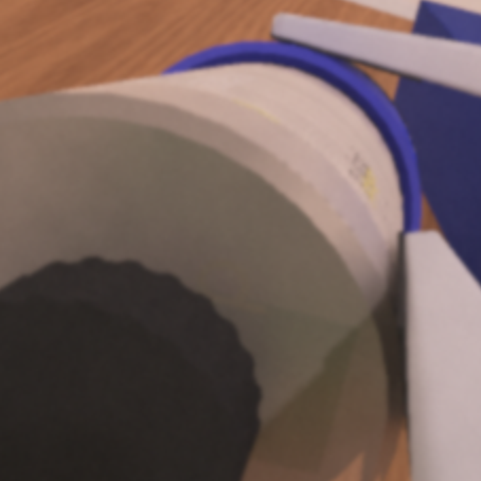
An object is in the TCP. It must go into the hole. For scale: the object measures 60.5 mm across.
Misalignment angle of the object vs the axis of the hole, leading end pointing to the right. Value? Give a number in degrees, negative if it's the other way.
0

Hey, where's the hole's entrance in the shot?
[266, 208]

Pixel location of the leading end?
[265, 208]

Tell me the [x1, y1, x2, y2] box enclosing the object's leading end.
[136, 74, 391, 325]

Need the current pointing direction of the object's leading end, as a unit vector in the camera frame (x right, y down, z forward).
[-0.02, -0.37, 0.93]

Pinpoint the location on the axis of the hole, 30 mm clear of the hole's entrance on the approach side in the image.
[239, 241]

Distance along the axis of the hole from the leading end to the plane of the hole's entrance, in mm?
2.1 mm

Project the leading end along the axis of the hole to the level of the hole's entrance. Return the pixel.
[267, 206]

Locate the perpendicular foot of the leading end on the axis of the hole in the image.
[264, 210]
